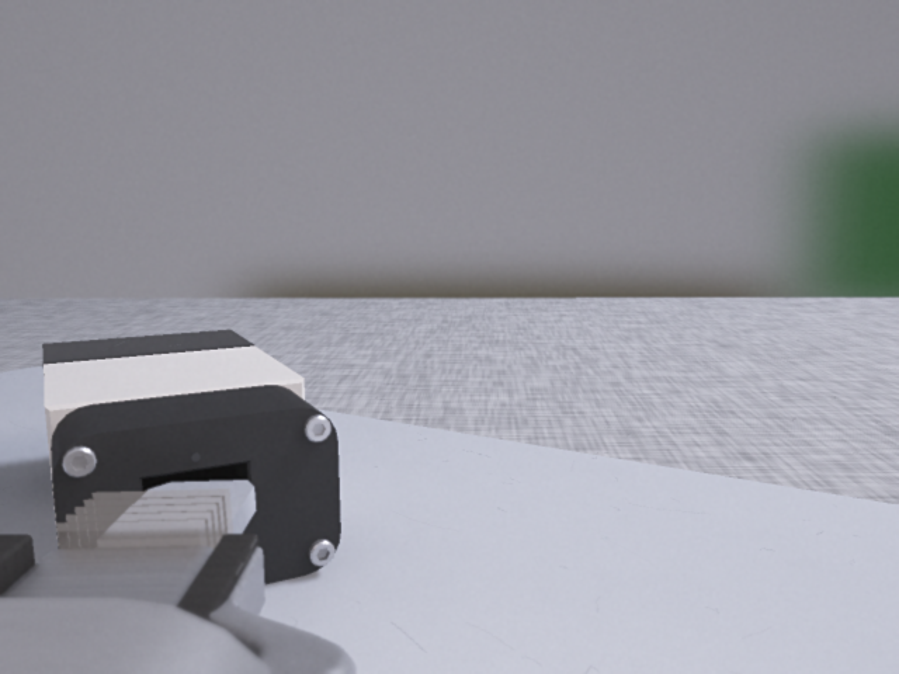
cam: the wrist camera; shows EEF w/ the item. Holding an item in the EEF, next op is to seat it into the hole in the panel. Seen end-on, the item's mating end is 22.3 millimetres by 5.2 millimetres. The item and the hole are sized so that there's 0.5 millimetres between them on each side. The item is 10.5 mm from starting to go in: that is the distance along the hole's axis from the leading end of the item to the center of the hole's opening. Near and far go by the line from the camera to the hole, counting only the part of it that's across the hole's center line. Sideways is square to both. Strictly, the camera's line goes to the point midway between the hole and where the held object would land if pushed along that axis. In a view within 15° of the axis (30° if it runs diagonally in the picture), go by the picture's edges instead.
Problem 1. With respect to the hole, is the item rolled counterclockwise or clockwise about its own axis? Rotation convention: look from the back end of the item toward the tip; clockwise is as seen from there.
Counterclockwise
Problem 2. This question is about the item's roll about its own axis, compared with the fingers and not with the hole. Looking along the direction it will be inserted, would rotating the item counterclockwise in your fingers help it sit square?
No
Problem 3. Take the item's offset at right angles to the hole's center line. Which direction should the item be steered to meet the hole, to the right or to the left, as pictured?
It should be steered to the left.
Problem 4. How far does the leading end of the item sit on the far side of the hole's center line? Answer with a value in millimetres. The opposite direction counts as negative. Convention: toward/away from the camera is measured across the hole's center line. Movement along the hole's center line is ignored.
-1
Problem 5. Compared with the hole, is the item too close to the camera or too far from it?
Too close
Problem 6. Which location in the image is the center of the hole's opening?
[197, 484]
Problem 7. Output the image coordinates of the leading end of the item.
[210, 489]
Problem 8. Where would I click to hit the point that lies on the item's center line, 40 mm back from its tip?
[138, 579]
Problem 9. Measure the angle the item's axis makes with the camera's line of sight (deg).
27 degrees
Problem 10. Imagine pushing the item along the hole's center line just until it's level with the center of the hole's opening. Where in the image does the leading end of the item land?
[201, 475]
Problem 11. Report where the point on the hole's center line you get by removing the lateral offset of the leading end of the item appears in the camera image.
[205, 499]
